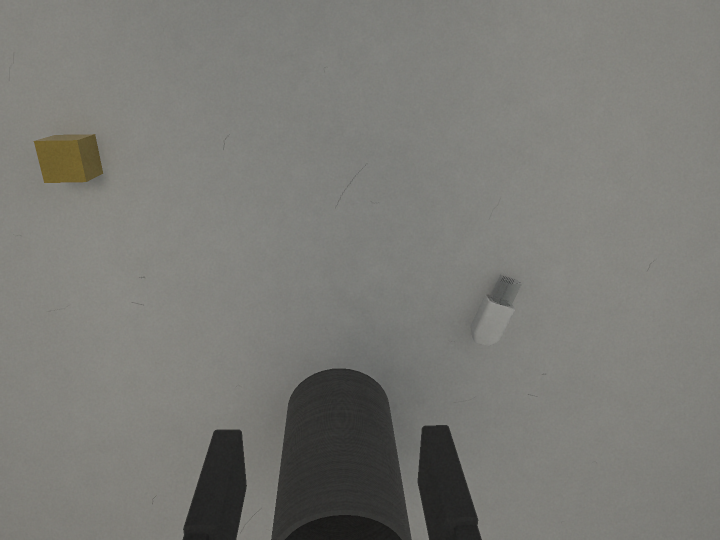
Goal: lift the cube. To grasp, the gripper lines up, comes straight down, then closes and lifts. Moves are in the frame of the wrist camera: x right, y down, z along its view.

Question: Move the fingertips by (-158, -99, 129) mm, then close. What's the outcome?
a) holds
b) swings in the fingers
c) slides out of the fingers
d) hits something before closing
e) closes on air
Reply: d
